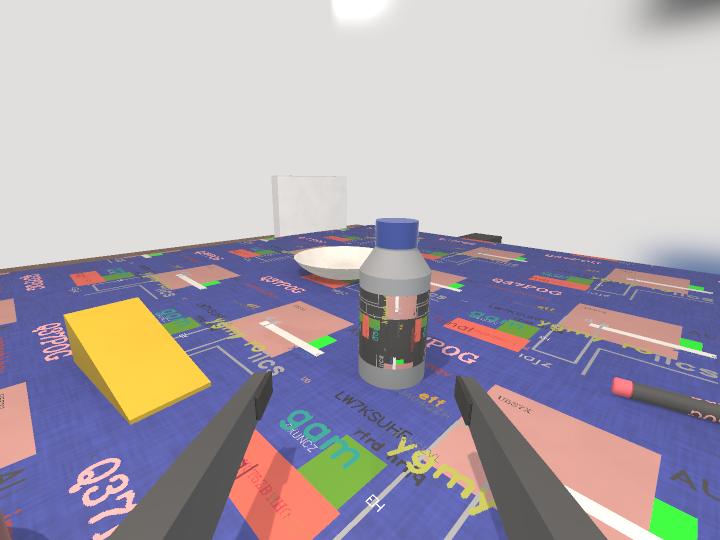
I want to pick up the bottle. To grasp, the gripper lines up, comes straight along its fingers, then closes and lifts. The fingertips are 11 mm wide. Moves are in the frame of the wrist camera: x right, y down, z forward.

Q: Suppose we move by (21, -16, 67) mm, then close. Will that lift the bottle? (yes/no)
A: no

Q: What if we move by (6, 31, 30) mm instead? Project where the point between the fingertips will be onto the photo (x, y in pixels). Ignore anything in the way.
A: (373, 420)

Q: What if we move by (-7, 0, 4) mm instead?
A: (348, 380)

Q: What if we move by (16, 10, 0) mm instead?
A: (397, 404)

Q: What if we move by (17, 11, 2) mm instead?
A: (399, 405)
